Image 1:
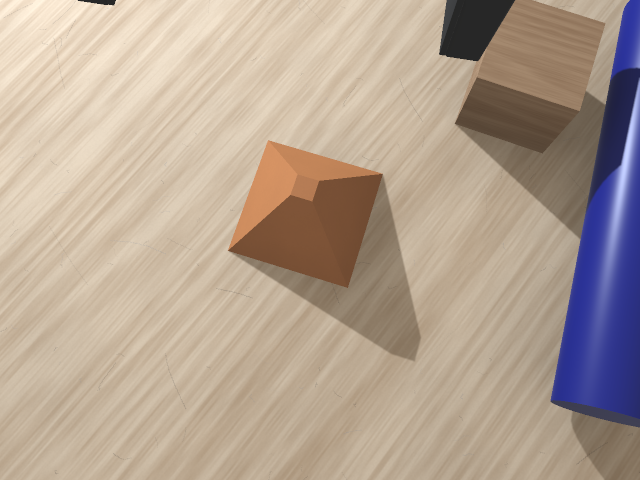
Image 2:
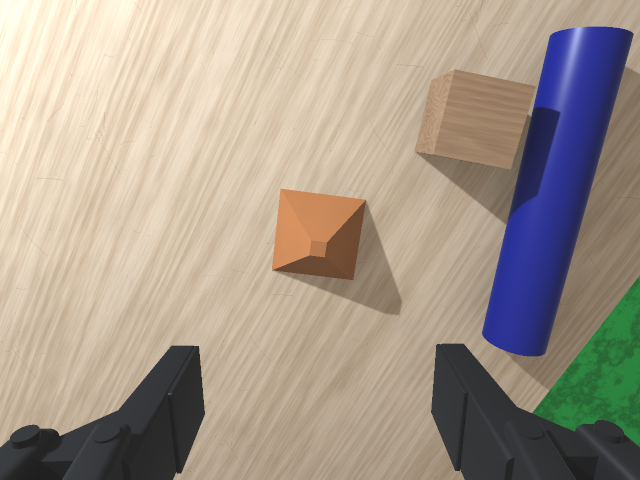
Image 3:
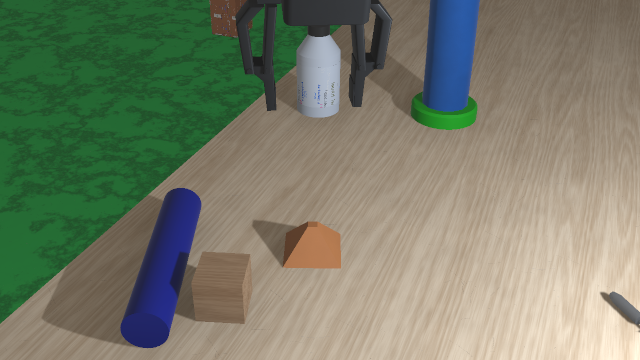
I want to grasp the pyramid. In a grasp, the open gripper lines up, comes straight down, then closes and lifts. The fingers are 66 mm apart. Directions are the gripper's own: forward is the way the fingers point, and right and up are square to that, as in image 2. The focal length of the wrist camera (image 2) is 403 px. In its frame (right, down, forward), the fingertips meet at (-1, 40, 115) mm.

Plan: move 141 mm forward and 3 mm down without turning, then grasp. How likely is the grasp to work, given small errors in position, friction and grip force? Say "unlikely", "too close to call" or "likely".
too close to call

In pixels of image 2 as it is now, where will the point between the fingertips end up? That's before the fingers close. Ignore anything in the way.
(317, 250)

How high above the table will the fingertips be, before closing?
19 mm

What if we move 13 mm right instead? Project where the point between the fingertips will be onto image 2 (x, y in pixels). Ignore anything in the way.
(364, 379)

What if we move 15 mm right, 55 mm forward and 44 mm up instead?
(356, 196)

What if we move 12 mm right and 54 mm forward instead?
(346, 303)

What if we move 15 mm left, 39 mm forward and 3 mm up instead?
(278, 311)

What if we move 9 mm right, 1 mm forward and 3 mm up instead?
(350, 366)

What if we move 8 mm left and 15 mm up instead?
(289, 331)

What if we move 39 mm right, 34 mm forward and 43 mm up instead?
(432, 208)

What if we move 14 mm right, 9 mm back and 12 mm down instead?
(370, 439)
